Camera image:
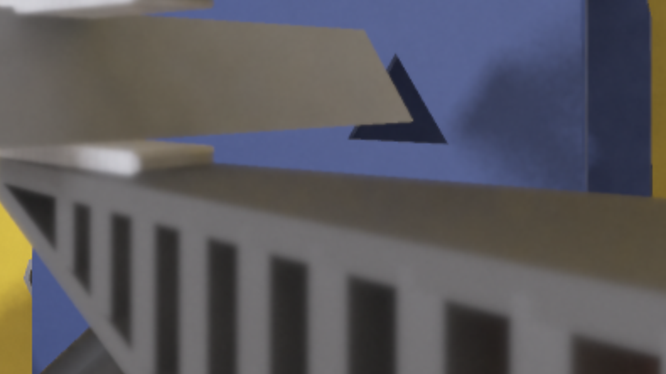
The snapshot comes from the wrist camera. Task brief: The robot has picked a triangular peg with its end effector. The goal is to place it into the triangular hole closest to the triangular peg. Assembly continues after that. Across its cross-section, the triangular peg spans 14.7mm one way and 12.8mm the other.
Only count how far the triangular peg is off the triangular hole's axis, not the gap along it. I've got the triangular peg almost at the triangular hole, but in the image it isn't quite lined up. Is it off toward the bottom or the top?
top

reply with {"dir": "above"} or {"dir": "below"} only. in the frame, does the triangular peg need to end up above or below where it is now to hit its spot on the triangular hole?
{"dir": "below"}

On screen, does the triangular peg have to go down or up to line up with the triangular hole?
Down

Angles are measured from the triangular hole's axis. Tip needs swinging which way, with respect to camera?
Away from the camera.

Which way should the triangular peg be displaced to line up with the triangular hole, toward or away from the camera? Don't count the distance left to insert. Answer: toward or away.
away

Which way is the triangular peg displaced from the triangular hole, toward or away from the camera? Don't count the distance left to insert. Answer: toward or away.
toward
